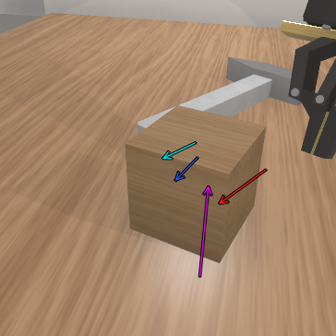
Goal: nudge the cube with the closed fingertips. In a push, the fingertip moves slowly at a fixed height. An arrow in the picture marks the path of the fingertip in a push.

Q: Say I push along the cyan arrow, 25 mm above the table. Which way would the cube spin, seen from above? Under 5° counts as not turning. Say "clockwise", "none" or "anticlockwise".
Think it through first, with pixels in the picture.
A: The push goes from [195, 142] to [163, 158].
In the picture, it goes mostly left.
The center of mass is at [196, 178]. Projected to the push's height, it's at [196, 185].
The push's line passes above the center of mass.
Pushing left, above the center of mass, turns it counterclockwise.
Answer: anticlockwise
